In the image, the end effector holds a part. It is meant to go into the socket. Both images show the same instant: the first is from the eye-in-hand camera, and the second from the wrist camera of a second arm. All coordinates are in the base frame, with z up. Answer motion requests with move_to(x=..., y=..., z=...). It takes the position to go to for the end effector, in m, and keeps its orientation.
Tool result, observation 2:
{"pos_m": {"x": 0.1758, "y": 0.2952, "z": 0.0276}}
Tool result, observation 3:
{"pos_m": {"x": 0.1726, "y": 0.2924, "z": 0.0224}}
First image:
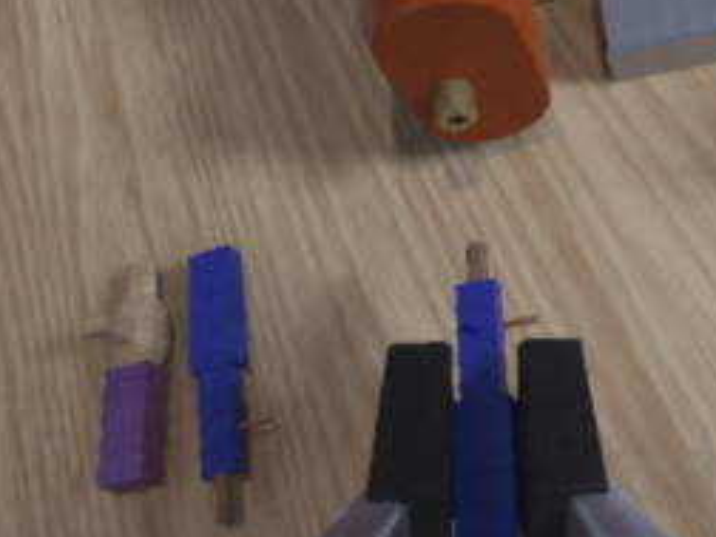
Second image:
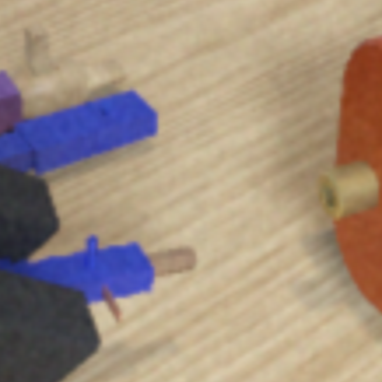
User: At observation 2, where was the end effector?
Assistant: {"x": 0.1758, "y": 0.2952, "z": 0.0276}
